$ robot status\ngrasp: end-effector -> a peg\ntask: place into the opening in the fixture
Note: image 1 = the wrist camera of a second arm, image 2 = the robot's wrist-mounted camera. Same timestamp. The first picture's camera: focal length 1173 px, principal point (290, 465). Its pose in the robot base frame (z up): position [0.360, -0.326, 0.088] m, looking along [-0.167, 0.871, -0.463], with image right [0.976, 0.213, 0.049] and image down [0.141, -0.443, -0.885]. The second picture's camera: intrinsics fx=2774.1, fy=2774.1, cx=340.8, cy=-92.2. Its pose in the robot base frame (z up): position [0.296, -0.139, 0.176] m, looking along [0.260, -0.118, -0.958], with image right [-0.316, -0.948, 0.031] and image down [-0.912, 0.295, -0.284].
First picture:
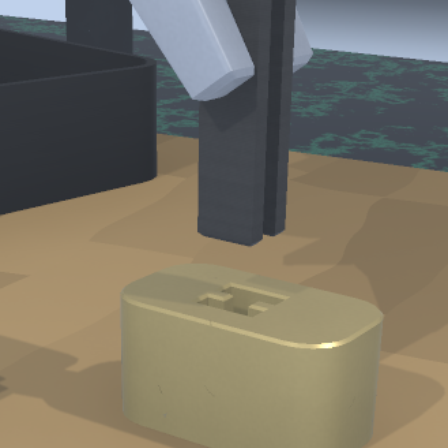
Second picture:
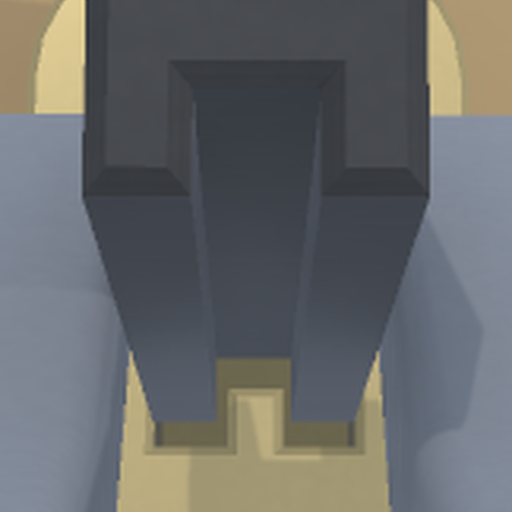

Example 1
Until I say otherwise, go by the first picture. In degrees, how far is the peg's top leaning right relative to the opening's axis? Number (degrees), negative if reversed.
0
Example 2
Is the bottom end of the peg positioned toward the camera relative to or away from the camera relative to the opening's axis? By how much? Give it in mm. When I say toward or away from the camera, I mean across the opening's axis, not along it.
Away, 0.2 mm
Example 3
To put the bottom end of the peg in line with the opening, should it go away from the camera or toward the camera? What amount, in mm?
Toward, 0.2 mm
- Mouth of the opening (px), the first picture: (240, 299)
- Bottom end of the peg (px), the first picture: (241, 235)
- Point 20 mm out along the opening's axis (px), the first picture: (244, 178)
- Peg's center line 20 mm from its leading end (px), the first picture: (245, 108)
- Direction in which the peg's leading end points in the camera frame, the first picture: [-0.05, 0.88, 0.46]
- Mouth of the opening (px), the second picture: (255, 344)
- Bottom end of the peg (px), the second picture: (254, 322)
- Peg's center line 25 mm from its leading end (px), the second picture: (254, 240)
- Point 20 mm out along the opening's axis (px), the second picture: (256, 289)
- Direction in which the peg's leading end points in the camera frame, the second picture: [-0.03, 0.28, 0.96]
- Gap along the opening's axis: 10.8 mm
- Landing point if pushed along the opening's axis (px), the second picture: (253, 350)
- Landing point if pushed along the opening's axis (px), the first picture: (239, 298)
